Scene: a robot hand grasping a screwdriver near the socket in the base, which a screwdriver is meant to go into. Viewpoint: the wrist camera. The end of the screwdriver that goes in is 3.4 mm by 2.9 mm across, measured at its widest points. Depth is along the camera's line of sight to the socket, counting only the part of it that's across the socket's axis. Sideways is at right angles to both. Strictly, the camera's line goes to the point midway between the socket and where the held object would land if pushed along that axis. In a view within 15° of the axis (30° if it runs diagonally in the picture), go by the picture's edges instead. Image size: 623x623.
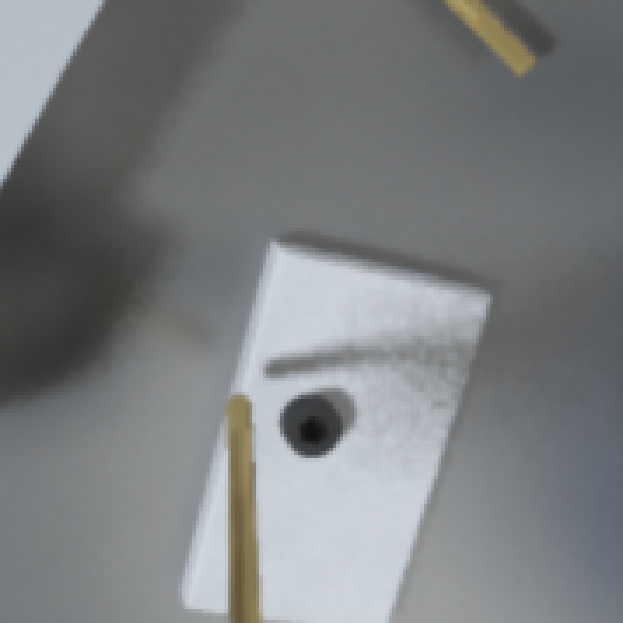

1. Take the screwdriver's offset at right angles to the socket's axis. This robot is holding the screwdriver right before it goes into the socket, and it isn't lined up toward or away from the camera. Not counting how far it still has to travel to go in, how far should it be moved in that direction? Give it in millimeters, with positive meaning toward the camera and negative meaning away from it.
-10.8 mm

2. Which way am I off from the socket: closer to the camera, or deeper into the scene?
Closer to the camera.

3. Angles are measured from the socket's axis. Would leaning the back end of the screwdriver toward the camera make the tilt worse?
No

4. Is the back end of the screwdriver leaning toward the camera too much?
No

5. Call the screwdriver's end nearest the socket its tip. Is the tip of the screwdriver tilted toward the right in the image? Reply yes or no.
yes

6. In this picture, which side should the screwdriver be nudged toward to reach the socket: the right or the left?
It should be nudged toward the right.

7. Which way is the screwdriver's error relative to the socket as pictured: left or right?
Left
